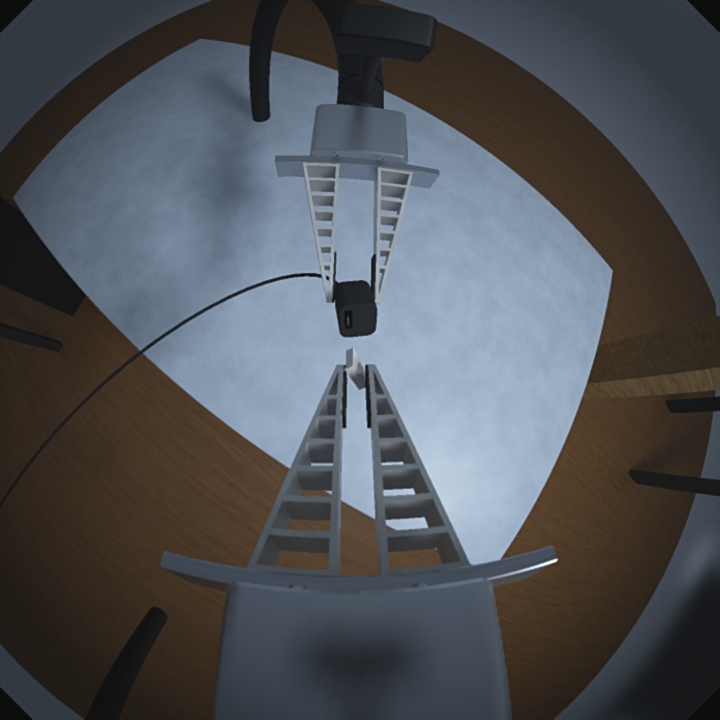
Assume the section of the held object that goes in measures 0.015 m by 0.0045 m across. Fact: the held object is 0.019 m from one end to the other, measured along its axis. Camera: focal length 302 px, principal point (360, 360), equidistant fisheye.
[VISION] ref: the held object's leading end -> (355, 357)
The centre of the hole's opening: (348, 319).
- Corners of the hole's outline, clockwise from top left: (344, 310), (352, 310), (352, 328), (344, 329)
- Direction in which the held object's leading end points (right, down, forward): [-0.02, -0.60, 0.80]
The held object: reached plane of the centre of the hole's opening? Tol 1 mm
No
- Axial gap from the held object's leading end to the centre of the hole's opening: 3.0 cm
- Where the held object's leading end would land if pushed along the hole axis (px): (348, 324)
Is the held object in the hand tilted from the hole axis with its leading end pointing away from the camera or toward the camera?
Away
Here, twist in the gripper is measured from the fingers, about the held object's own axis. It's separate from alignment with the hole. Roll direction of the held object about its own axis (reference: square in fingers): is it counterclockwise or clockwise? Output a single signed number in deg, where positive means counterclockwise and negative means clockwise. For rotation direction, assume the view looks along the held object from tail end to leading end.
28
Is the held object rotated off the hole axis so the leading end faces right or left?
Right
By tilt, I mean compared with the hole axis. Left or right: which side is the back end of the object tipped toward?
Left
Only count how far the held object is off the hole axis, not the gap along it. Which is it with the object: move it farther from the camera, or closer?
Move it closer to the camera, 4 mm.
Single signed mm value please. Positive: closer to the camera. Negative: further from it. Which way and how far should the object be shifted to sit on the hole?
4
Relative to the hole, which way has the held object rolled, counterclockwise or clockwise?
Counterclockwise
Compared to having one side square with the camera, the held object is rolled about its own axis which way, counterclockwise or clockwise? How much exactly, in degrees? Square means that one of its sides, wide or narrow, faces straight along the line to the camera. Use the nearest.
Counterclockwise, 28 degrees
